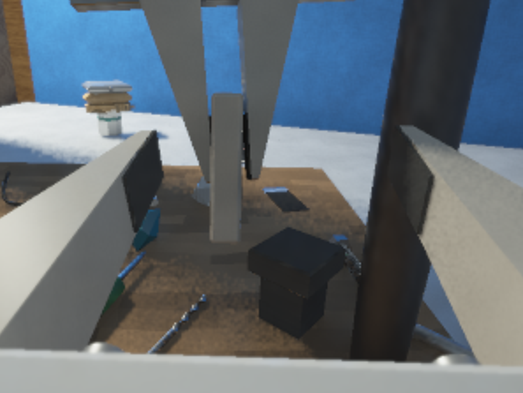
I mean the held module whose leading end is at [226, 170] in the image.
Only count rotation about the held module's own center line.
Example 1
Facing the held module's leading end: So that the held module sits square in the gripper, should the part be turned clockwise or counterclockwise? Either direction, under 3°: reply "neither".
Counterclockwise
